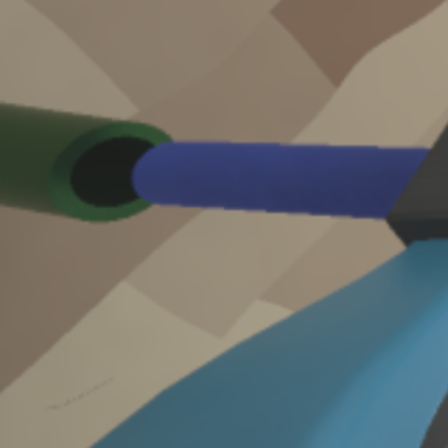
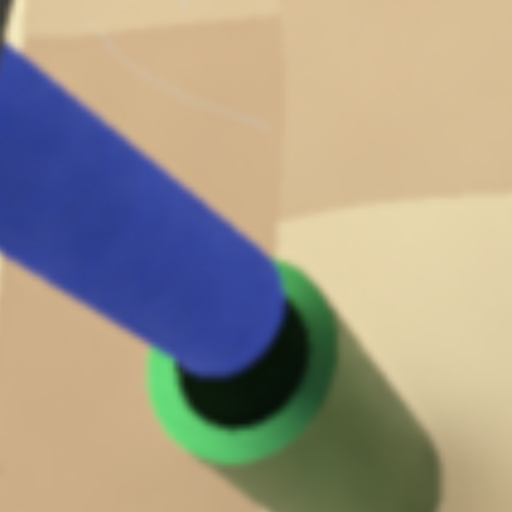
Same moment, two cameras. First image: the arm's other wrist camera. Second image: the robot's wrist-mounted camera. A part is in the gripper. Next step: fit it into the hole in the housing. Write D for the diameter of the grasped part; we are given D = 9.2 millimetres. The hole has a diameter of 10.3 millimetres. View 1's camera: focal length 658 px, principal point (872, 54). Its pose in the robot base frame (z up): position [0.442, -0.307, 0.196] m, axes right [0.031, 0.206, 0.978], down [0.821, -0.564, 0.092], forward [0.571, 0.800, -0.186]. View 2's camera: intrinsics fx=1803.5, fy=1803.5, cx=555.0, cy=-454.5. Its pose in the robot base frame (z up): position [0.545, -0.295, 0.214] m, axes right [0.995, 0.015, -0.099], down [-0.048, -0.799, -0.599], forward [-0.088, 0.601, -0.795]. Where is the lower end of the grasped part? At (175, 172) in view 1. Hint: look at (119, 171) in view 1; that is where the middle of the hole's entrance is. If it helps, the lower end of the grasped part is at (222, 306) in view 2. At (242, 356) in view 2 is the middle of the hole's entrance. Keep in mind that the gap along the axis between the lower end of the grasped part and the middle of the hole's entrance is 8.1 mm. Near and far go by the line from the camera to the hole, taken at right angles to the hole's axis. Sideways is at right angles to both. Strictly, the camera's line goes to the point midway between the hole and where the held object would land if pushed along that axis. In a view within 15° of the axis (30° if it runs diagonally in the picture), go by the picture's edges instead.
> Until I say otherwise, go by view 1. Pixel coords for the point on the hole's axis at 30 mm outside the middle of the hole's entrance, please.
(287, 199)
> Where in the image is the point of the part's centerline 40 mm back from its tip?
(389, 182)
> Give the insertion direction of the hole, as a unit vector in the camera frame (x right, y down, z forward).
[-0.98, -0.09, 0.19]
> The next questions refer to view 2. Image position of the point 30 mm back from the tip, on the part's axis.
(33, 172)
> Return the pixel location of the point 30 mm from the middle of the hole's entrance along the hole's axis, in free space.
(126, 237)
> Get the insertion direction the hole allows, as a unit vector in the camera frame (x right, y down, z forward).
[0.10, 0.60, 0.79]
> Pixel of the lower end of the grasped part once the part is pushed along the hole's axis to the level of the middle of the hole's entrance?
(249, 334)
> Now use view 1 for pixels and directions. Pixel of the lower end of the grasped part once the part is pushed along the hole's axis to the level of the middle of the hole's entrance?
(132, 165)
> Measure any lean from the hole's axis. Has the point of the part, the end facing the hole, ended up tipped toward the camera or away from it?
Away from it
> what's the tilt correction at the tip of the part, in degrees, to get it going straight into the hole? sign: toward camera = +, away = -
+6°
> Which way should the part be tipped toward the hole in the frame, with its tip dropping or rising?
rising
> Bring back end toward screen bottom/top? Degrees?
Toward screen bottom, 4°
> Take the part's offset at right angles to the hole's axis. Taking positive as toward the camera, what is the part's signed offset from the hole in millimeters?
-1.1 mm
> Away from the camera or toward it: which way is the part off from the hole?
away
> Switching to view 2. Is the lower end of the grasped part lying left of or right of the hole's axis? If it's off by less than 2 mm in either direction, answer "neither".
neither
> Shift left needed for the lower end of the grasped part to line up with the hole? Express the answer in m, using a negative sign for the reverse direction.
+0.0003
